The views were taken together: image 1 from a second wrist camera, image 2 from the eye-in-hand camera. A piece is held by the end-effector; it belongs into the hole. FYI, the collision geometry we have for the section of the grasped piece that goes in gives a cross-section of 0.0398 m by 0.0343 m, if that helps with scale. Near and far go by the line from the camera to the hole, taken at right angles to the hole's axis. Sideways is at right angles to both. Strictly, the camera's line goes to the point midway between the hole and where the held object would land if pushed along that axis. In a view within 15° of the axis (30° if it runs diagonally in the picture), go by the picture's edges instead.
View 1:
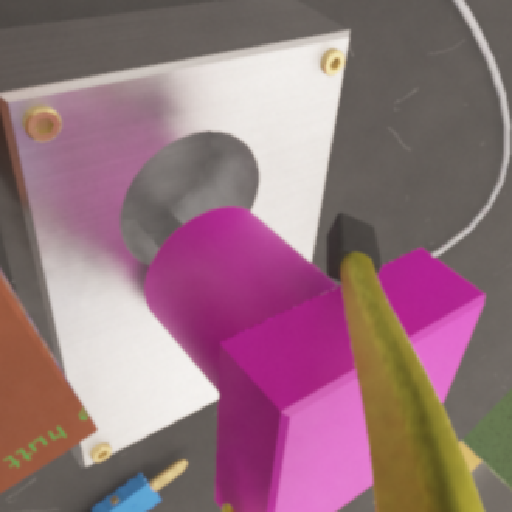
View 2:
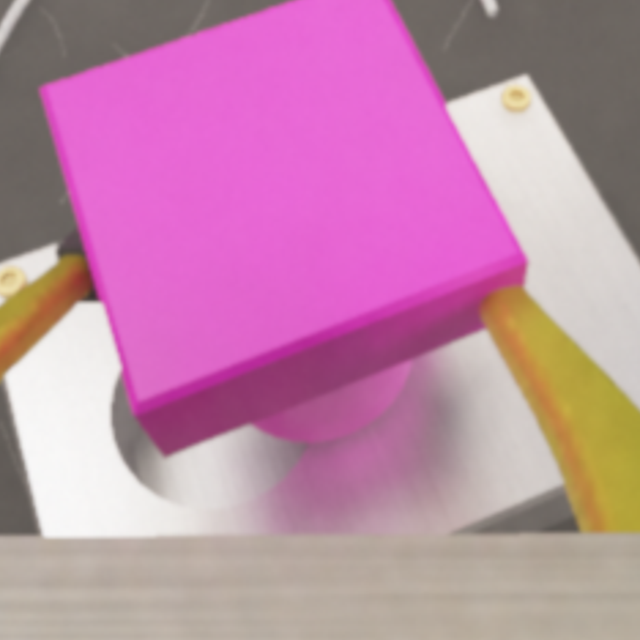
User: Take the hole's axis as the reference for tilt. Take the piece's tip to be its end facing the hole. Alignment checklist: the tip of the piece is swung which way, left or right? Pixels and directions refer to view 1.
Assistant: left

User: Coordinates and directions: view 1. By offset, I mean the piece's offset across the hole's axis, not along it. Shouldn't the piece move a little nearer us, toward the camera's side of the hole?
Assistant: Yes

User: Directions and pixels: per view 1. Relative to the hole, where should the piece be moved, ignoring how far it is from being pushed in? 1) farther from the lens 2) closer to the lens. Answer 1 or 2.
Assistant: 2
